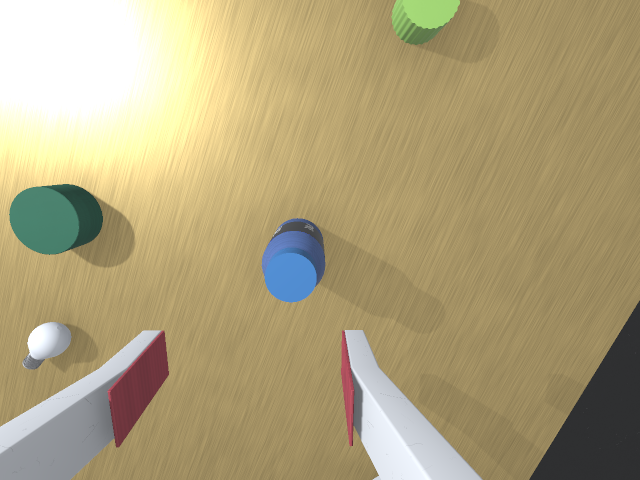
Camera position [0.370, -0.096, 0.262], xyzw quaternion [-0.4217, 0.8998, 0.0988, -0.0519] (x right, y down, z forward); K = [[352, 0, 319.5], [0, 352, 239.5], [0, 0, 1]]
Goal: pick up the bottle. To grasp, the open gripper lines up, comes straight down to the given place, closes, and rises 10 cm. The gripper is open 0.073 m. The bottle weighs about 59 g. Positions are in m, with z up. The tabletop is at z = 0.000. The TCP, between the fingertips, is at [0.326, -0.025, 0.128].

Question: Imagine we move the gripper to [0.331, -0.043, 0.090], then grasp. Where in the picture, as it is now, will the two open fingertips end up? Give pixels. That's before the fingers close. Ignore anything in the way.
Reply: [214, 286] and [356, 286]

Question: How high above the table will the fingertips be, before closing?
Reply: 0.090 m

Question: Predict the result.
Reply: The fingers miss it, and close on air.
